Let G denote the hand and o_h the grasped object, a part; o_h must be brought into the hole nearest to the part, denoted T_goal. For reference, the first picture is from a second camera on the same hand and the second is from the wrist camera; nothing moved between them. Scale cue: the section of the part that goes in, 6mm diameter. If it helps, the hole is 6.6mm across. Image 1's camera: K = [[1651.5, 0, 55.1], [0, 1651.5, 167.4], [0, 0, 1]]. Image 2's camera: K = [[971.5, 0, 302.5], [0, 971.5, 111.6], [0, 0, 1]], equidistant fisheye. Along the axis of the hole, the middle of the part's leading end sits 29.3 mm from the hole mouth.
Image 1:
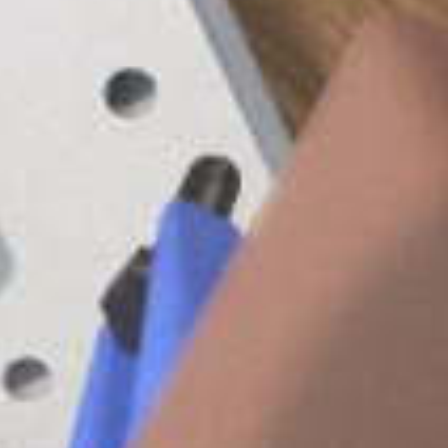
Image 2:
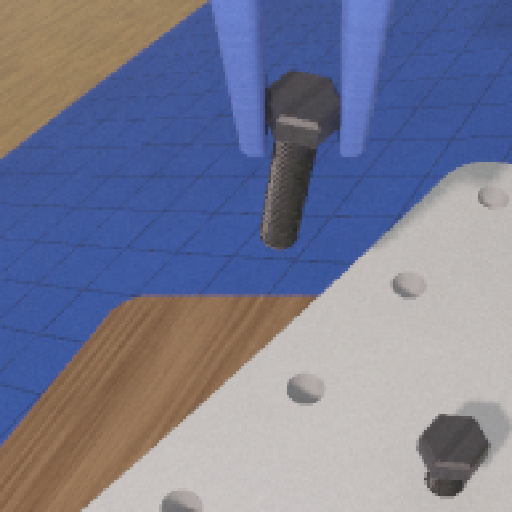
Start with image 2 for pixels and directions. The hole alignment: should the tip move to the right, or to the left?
Right

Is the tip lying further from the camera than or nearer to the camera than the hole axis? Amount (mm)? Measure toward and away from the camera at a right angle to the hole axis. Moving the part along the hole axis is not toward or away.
Further, 8 mm

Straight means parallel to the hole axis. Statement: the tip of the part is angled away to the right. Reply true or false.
false

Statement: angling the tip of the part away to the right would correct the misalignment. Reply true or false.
true

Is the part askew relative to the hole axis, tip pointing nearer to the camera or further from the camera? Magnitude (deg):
Further, 10°

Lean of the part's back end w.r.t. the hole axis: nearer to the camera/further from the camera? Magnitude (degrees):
Nearer, 10°
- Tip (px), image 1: (214, 178)
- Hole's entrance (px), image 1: (130, 94)
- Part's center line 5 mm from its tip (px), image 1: (206, 197)
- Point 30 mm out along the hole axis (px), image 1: (129, 183)
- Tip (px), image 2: (278, 235)
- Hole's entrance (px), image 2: (305, 388)
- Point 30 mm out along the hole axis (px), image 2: (305, 271)
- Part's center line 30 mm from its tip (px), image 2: (303, 103)
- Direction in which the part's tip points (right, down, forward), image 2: [-0.13, 0.66, 0.74]
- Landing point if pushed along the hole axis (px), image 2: (281, 351)
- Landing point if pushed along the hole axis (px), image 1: (204, 91)

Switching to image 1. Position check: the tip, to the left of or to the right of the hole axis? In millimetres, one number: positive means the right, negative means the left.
+9

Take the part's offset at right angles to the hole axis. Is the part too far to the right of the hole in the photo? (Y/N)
Y

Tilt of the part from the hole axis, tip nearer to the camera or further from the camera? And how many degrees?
Nearer, 2°

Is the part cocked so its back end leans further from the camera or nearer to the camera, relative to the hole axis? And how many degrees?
Further, 2°
